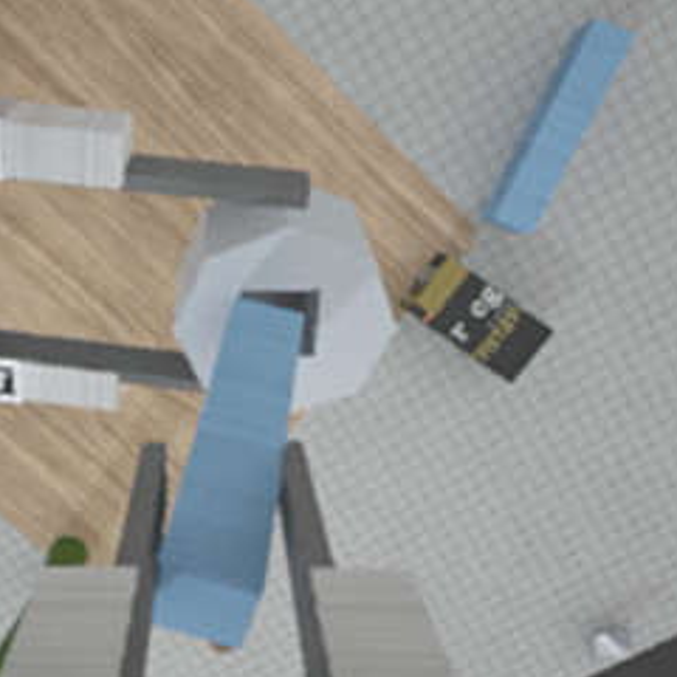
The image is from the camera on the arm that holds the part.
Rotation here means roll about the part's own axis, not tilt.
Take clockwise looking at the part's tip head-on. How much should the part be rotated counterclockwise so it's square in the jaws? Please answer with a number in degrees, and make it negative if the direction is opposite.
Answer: -12
